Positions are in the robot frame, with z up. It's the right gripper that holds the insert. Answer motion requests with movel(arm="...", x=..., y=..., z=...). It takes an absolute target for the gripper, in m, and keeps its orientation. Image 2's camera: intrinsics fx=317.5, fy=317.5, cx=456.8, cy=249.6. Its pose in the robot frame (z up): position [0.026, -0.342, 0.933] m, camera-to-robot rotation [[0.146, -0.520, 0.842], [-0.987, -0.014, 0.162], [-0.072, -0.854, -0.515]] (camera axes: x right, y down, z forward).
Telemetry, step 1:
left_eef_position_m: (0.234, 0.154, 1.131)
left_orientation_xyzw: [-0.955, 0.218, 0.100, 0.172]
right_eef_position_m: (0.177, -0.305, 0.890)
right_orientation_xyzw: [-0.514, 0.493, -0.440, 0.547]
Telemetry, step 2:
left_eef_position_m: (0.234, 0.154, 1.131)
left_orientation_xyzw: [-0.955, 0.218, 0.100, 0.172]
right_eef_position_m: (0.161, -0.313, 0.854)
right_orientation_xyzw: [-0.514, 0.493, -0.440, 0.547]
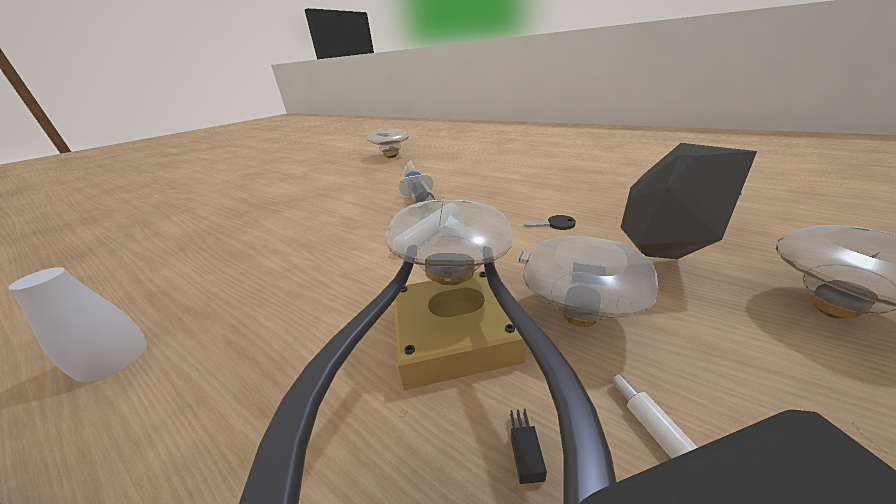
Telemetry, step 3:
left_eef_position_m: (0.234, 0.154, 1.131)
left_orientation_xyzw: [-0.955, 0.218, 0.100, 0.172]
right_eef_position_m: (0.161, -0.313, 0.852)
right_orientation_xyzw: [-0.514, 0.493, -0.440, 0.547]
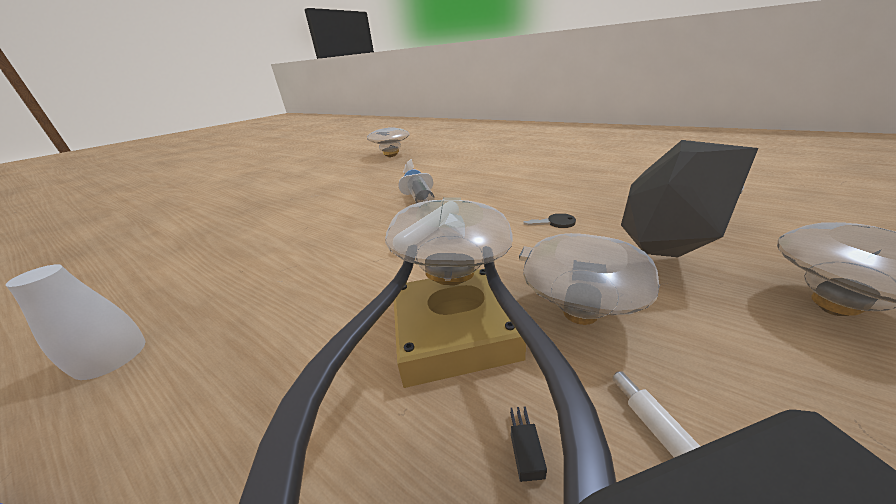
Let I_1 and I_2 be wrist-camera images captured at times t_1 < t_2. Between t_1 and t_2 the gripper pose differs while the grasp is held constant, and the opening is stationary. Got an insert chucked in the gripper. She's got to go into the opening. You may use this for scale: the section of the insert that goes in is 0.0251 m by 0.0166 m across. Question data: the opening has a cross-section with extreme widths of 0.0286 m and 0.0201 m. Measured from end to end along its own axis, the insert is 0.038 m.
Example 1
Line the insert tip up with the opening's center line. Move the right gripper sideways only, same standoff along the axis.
movel(arm="right", x=0.151, y=-0.318, z=0.852)
